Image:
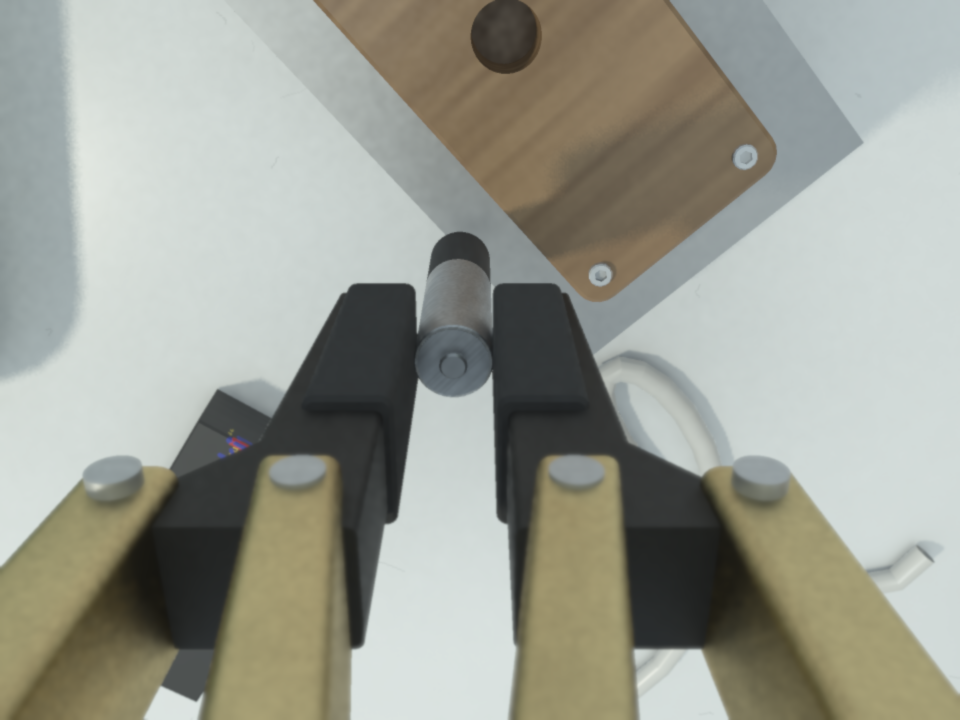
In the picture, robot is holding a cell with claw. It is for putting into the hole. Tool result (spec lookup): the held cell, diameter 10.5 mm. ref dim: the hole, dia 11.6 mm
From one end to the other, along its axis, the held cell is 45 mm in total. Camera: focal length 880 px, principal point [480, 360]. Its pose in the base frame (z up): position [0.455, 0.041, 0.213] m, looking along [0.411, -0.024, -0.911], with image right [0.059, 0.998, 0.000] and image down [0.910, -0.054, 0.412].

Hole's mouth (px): [506, 36]
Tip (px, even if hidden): [460, 259]
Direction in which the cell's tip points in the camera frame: [0.00, -0.41, 0.91]
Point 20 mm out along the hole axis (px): [510, 47]

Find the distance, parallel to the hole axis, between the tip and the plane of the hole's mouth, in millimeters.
Unclear when looking along the axis: roughly 0 to 10 mm. A look from the side would settle it.
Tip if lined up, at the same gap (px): [506, 37]

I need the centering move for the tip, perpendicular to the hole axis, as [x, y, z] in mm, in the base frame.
[-36.4, 9.9, 0.0]

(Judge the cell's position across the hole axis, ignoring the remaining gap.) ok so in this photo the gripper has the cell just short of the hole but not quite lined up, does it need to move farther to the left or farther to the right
farther to the right

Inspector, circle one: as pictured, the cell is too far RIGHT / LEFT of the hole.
Left

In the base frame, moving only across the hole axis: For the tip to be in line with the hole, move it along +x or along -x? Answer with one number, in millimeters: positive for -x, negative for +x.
36

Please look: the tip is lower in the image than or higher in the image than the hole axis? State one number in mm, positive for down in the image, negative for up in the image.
37

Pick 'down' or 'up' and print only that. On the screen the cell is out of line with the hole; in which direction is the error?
down

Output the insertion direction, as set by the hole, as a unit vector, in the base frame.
[0.00, 0.00, -1.00]

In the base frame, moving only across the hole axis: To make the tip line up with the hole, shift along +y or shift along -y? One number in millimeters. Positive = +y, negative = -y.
10
